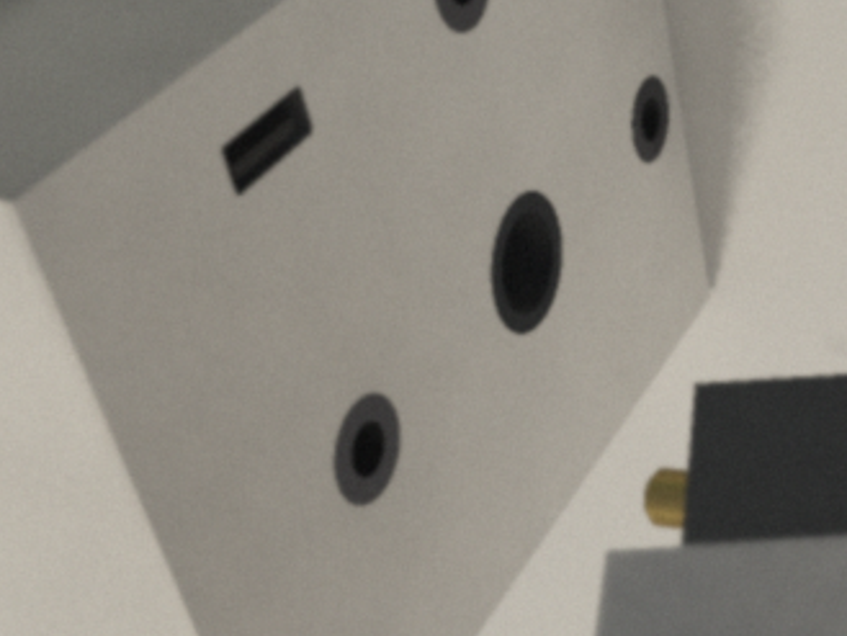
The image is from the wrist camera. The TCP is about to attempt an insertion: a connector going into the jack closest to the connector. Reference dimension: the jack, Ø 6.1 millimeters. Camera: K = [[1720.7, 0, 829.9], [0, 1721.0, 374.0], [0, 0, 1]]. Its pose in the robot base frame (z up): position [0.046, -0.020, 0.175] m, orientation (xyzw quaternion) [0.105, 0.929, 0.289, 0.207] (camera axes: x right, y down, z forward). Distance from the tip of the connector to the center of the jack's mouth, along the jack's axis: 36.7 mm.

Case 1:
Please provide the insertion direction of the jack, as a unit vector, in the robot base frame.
[0.97, -0.24, 0.00]

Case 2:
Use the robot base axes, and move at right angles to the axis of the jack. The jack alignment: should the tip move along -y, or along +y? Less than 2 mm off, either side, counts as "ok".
+y

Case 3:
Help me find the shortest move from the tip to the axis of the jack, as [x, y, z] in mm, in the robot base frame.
[1.5, 6.2, -7.0]

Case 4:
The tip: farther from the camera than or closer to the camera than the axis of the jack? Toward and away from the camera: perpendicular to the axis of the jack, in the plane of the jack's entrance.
Closer

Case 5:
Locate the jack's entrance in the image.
[368, 449]

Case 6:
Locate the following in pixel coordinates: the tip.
[652, 495]

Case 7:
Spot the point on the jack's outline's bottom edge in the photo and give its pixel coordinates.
[362, 478]

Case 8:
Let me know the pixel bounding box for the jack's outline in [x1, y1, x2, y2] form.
[350, 420, 384, 478]

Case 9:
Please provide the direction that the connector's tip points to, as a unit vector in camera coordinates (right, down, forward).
[-0.94, -0.08, 0.34]

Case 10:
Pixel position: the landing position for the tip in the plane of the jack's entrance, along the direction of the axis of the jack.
[314, 442]
